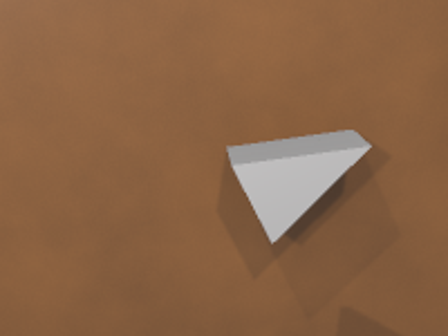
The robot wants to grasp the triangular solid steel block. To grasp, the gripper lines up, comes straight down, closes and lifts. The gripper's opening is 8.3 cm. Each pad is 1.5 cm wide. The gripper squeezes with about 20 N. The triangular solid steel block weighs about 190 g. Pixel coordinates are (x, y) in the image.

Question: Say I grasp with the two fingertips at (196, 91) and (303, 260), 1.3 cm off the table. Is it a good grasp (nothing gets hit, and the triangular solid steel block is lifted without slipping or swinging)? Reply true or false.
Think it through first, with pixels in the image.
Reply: Way in: clear.
The fingers overlap it by 1.5 cm from their tips.
Width at the pads: 3.4 cm
Once gripped, the pads press on it head-on.
Weight: about 190 g
Center of mass: (285, 175), 1.3 cm horizontally from the middle of where it's gripped
The pads can hold that.
Answer: true
